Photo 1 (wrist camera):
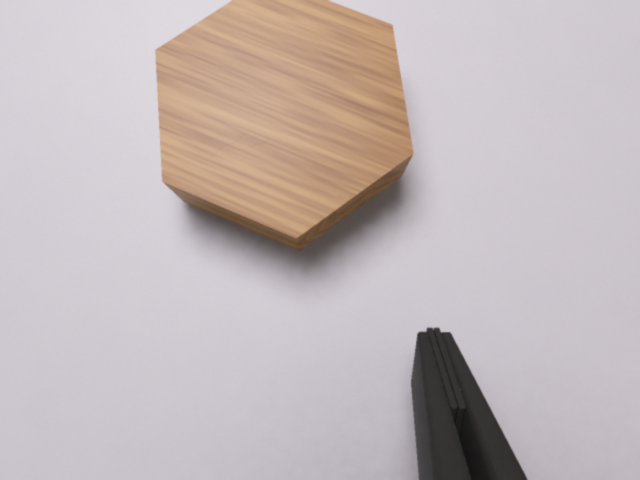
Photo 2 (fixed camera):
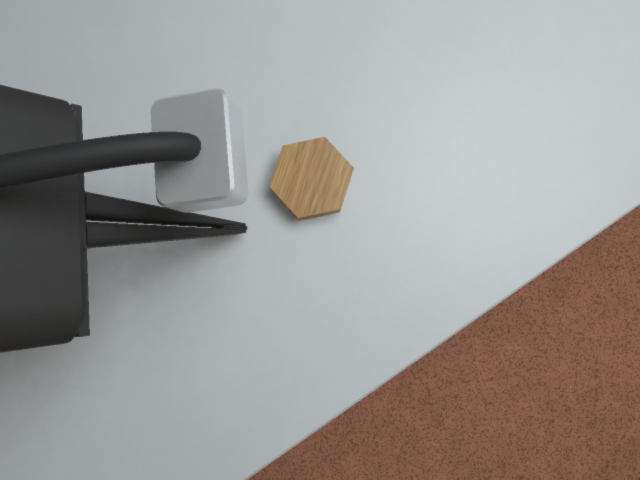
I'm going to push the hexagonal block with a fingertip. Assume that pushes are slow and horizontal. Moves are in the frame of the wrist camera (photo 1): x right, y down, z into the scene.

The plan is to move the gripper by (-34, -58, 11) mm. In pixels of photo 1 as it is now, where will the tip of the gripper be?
(284, 112)

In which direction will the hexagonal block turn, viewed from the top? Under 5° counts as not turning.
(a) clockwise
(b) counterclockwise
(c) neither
c
